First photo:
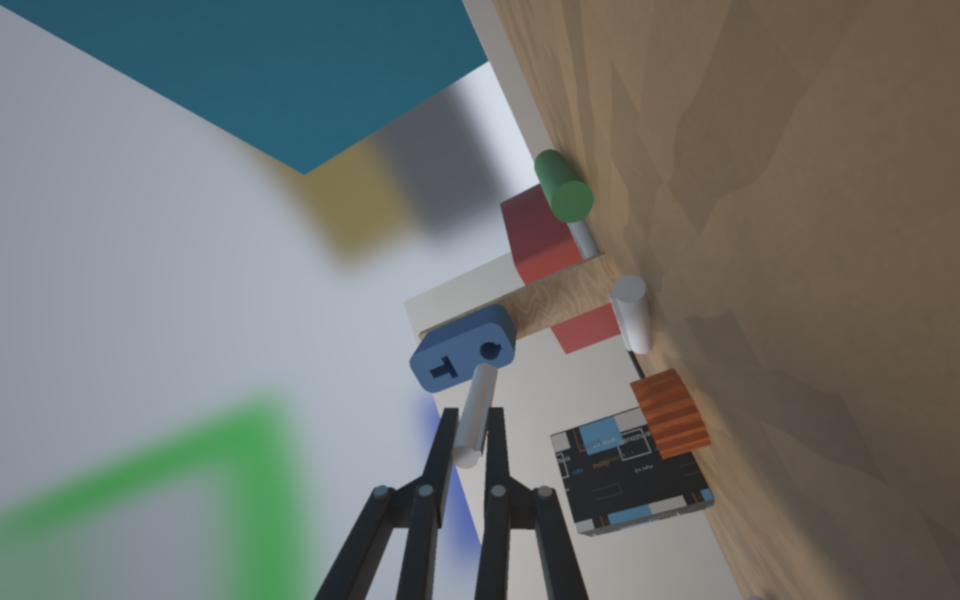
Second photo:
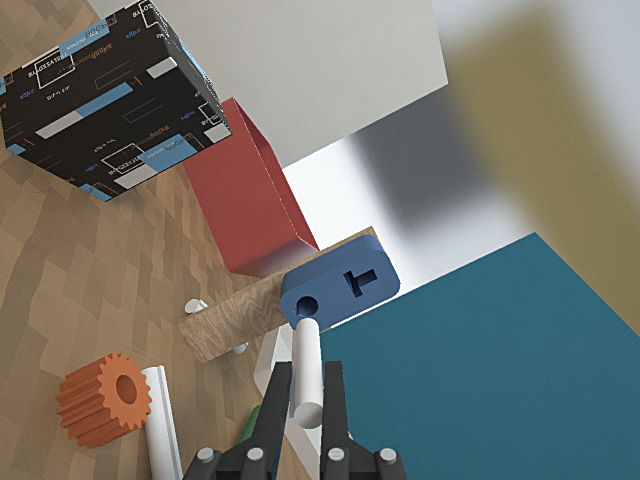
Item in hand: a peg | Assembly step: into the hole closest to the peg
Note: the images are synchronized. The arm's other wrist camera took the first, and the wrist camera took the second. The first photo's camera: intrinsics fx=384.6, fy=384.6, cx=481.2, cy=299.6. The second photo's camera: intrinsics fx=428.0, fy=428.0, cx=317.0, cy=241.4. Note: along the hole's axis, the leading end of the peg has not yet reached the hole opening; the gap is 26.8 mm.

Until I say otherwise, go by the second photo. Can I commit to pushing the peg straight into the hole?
No. Twist the peg 6.2 degrees counterclockwise, as seen from its back end. Then slide it straight in.
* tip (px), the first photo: (484, 372)
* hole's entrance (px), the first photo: (489, 351)
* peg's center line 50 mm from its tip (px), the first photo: (471, 428)
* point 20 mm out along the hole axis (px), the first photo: (486, 366)
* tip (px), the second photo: (307, 328)
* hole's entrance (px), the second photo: (307, 306)
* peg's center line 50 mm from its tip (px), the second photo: (309, 385)
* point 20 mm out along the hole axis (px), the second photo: (307, 322)
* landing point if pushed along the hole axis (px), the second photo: (307, 306)
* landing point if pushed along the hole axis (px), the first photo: (489, 350)
